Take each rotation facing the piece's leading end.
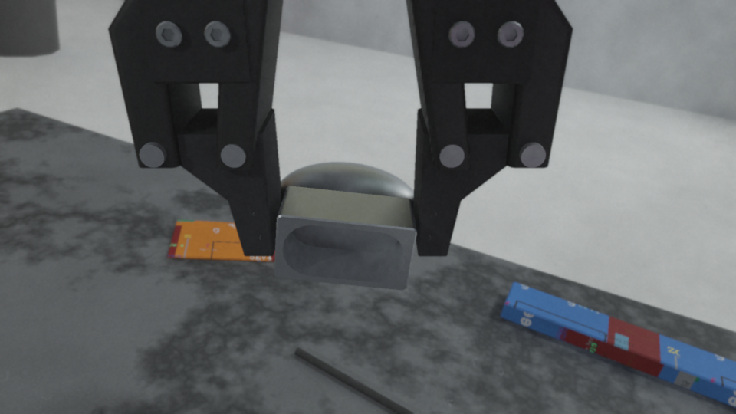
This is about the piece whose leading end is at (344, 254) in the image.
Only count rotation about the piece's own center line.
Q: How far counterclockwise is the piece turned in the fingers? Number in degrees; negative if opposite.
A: -7
